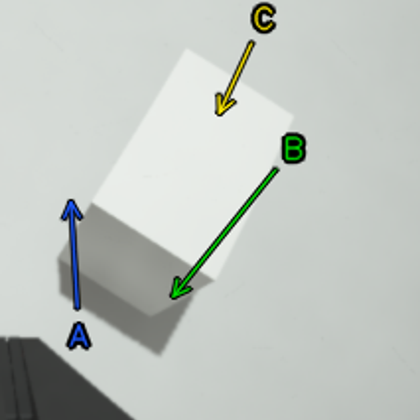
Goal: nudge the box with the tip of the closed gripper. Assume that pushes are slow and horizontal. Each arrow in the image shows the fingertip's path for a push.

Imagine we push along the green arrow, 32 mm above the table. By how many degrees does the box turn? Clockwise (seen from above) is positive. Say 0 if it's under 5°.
8
